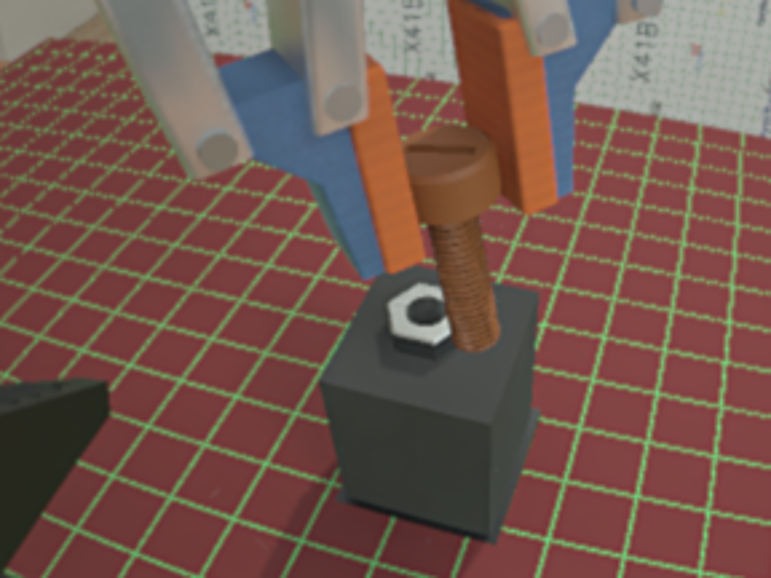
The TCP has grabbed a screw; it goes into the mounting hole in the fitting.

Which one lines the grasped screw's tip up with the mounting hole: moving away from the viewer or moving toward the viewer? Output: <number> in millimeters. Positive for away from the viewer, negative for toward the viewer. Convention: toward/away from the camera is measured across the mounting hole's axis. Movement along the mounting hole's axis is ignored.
+21
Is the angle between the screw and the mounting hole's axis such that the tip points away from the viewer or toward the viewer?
Toward
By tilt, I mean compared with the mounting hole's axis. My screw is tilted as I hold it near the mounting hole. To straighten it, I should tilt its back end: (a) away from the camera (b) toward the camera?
b
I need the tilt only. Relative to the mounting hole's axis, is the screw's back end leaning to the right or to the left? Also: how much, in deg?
8 deg left
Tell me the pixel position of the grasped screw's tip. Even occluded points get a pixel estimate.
[475, 336]
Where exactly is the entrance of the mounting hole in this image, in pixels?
[426, 311]
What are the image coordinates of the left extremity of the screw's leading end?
[452, 339]
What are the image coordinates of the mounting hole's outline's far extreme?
[426, 296]
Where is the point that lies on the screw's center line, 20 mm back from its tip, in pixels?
[456, 237]
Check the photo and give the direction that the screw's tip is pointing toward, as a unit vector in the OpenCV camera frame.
[0.12, 0.77, 0.63]
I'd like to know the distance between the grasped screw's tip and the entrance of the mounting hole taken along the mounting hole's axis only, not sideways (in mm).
16
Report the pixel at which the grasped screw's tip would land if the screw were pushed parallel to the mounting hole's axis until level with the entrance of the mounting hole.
[476, 395]
